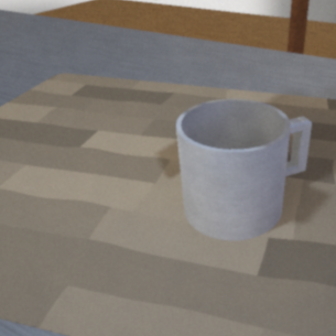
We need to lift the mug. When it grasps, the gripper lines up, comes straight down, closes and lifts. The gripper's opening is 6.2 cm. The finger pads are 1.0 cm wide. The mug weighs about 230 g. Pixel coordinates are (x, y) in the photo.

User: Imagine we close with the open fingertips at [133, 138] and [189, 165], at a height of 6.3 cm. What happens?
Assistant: A finger hits the mug on the way in.
